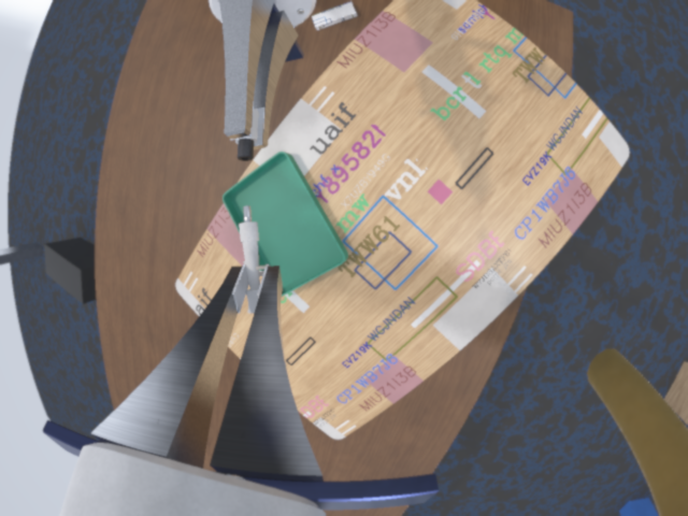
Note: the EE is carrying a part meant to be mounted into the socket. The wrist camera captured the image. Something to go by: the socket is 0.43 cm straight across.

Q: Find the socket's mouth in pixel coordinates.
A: x=245, y=158
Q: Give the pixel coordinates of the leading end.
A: x=246, y=206
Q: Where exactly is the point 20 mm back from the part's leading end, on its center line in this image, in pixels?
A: x=250, y=244
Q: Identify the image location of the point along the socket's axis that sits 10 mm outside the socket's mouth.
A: x=244, y=176
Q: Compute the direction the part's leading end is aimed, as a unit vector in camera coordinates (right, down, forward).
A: [-0.11, -0.99, 0.00]
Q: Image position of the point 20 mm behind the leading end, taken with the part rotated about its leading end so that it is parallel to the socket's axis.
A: x=247, y=244
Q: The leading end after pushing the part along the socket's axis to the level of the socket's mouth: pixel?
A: x=247, y=161
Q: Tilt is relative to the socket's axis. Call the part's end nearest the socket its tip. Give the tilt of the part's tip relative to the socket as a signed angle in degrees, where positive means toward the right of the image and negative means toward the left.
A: -4.8°
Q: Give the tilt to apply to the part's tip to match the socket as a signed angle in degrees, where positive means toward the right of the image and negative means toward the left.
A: +4.8°
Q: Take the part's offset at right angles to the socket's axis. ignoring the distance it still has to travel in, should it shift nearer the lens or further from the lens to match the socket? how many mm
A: nearer the lens, 4 mm
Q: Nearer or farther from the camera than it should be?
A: farther
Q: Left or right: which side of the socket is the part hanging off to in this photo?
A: right
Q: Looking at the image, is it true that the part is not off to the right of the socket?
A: No
